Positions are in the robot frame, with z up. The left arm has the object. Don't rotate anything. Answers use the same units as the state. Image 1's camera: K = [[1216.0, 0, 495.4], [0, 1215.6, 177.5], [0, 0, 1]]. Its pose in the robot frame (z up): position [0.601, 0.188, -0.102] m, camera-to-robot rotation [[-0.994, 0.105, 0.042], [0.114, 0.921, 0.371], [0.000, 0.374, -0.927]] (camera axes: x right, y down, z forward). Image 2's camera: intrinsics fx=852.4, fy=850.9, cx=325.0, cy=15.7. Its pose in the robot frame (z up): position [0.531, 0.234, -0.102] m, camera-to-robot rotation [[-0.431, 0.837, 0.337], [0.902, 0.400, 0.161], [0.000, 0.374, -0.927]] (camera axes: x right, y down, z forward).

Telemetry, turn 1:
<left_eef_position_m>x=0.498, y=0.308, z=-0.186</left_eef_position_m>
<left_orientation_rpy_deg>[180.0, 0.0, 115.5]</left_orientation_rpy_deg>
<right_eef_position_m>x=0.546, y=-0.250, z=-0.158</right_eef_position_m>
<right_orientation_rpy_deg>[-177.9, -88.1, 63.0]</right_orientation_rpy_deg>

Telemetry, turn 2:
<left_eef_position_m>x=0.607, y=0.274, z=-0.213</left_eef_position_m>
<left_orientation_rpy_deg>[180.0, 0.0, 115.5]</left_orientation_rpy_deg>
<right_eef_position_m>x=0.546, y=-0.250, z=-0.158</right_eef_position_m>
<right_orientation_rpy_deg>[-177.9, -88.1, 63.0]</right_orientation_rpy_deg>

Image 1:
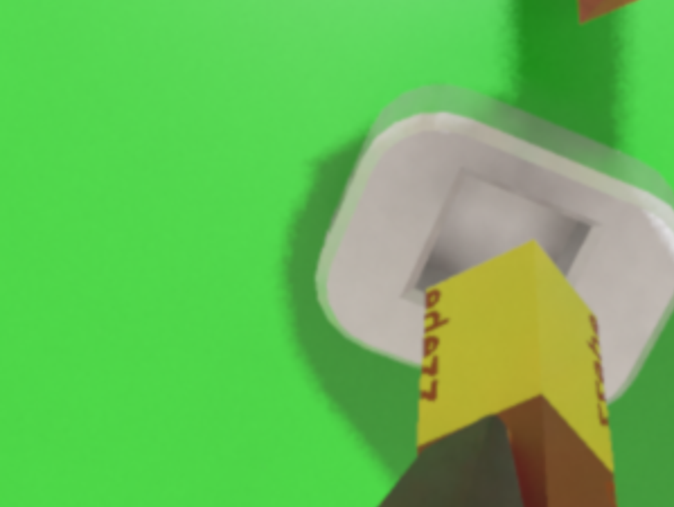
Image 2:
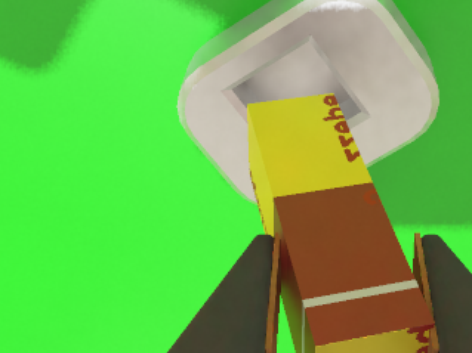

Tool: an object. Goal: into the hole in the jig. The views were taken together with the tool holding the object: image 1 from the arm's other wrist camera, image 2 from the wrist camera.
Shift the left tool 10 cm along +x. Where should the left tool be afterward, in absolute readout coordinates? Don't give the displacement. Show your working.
Now at x=0.607, y=0.274, z=-0.213
Move by x=0.100, y=0.000, z=0.000
x: 0.607 + 0.100 = 0.707
y: 0.274 + 0.000 = 0.274
z: -0.213 + 0.000 = -0.213
Answer: x=0.707, y=0.274, z=-0.213
